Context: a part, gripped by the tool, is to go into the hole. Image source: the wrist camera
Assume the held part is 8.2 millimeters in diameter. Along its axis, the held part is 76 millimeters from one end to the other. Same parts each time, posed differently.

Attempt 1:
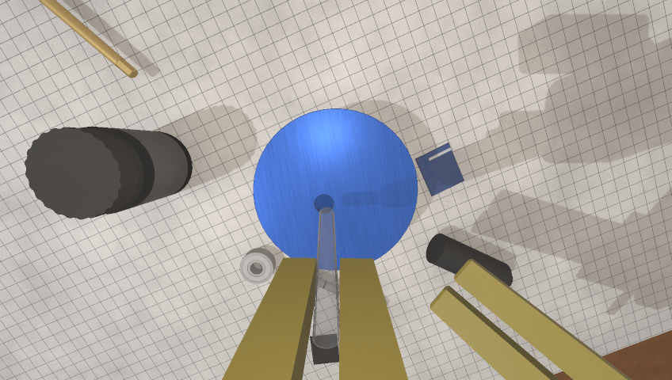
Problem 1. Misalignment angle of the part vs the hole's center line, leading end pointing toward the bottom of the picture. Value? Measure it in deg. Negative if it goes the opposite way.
-13.0
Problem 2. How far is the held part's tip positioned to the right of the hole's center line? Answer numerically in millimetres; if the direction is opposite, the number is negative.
1.8
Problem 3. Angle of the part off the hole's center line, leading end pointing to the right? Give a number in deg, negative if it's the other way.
-0.4
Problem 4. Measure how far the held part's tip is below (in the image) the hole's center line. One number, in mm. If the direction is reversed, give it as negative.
1.7
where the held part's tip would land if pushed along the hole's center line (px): [327, 206]
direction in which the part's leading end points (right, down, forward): [-0.03, -0.39, 0.92]

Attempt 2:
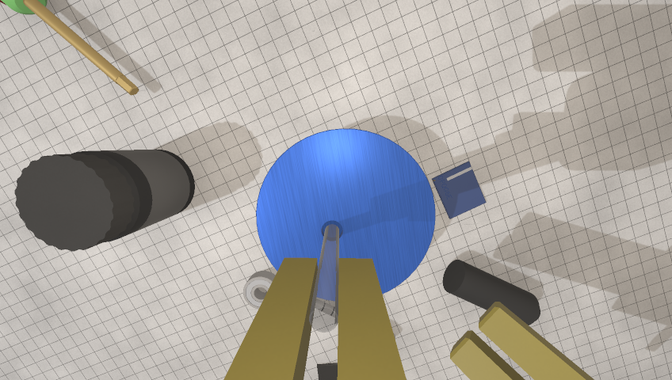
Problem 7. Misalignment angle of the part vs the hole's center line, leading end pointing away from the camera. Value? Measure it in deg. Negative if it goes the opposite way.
0.0
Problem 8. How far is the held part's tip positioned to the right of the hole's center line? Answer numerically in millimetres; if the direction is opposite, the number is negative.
0.0
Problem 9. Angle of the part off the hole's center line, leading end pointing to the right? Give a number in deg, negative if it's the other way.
0.0
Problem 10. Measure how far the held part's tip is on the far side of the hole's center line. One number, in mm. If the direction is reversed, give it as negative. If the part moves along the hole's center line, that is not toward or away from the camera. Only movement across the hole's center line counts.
0.0
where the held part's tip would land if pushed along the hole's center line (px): [332, 230]
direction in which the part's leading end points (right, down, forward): [0.02, -0.17, 0.99]

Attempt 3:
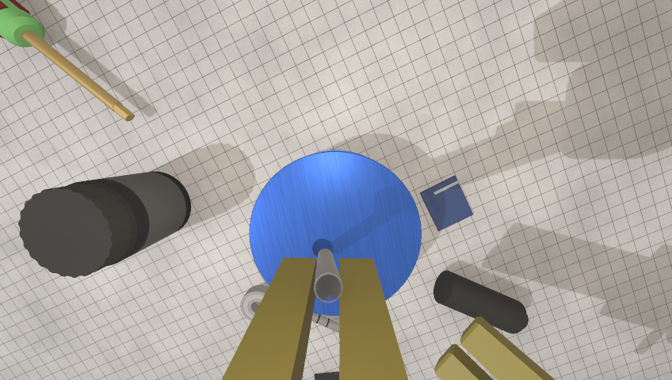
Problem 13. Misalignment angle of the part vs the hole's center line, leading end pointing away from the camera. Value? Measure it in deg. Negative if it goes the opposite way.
17.7
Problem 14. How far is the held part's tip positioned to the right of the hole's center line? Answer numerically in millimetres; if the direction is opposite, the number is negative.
2.0
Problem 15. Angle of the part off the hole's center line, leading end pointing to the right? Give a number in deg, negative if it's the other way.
-1.3
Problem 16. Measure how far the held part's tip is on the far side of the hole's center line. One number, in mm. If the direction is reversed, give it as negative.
1.4
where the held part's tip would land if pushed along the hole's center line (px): [325, 251]
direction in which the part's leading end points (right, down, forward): [-0.05, 0.13, 0.99]

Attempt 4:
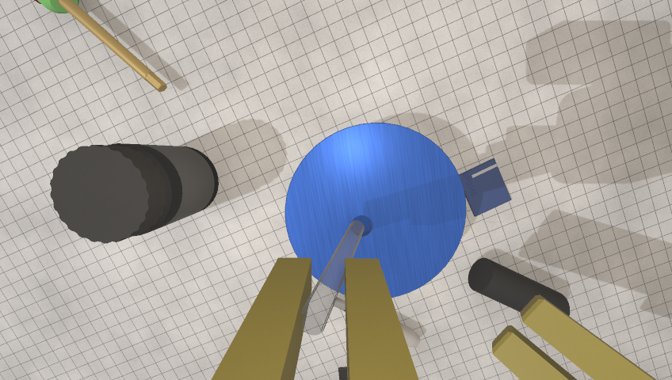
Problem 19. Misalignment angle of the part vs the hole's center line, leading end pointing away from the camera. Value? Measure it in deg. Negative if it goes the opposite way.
-1.8
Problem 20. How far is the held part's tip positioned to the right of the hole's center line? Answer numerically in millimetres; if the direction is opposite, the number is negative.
-2.7
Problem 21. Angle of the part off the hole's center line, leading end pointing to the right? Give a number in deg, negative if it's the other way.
14.3
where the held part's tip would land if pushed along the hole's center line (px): [356, 226]
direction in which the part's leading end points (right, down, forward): [0.25, -0.22, 0.94]

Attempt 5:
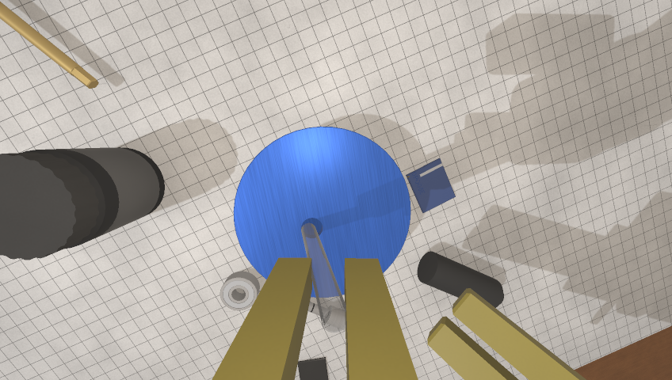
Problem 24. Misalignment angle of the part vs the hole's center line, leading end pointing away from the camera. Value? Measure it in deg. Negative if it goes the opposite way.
-0.4
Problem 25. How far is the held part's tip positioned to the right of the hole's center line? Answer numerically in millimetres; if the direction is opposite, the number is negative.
-1.9
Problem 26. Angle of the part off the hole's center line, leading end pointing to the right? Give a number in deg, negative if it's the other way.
-6.6
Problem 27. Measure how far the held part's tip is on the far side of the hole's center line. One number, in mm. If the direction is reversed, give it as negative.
0.2
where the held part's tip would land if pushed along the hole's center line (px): [308, 228]
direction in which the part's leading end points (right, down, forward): [-0.20, -0.19, 0.96]

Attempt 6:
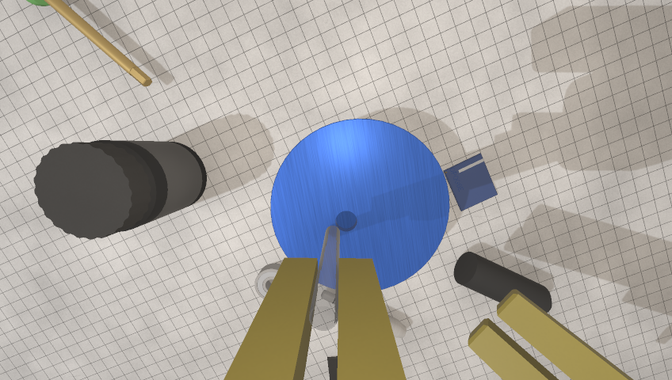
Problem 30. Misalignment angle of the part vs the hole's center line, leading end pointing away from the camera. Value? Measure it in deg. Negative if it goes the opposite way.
1.0
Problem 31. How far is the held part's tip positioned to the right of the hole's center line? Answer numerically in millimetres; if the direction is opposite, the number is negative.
-7.6
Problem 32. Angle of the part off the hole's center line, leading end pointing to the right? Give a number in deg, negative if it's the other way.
0.4
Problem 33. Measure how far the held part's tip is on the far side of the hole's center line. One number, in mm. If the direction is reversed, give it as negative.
6.1
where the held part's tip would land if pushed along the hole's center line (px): [332, 231]
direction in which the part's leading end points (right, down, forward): [0.02, -0.15, 0.99]
